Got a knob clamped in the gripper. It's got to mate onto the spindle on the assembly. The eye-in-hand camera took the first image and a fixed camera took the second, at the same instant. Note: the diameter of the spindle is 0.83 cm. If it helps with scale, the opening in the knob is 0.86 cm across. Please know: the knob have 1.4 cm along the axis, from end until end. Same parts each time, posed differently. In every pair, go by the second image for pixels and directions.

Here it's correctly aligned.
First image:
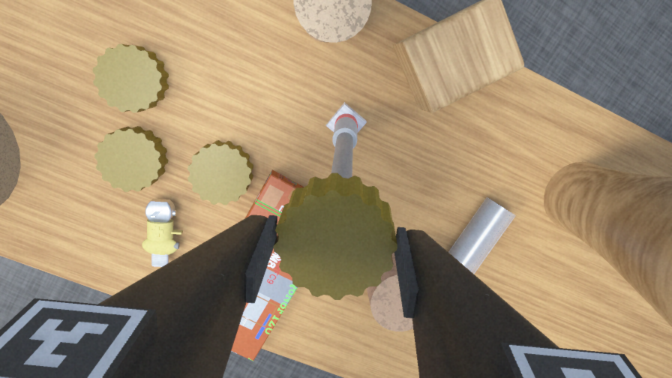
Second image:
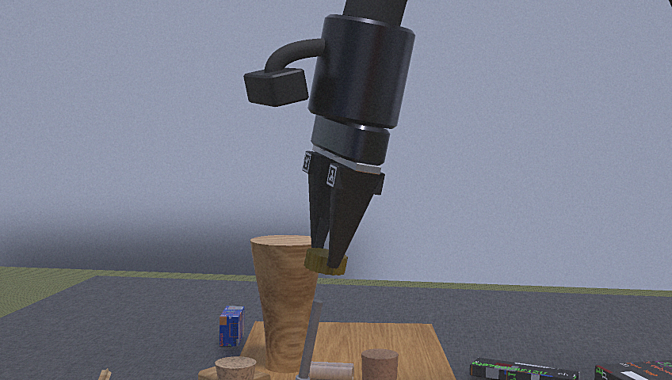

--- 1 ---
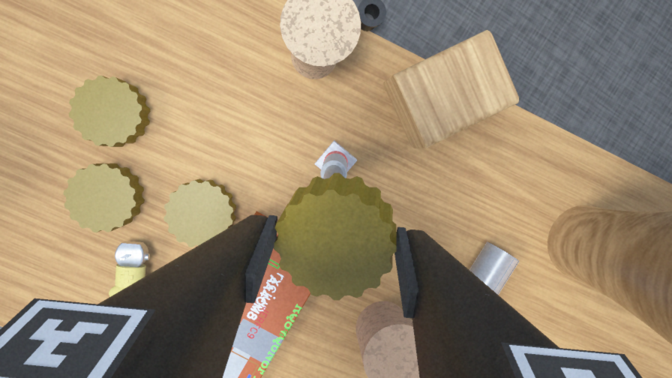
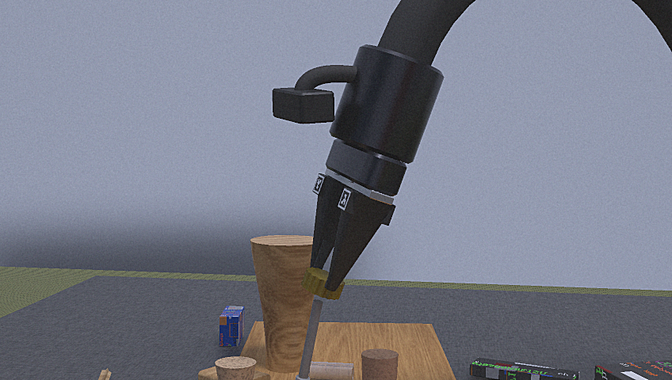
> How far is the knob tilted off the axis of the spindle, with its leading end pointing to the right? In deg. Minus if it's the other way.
-9.8

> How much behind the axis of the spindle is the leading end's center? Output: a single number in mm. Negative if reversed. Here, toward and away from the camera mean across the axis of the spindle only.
4.7

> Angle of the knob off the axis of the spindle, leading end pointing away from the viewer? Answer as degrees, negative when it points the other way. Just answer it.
1.2
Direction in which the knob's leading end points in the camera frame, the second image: [-0.35, 0.92, 0.15]
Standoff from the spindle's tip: 7.5 mm
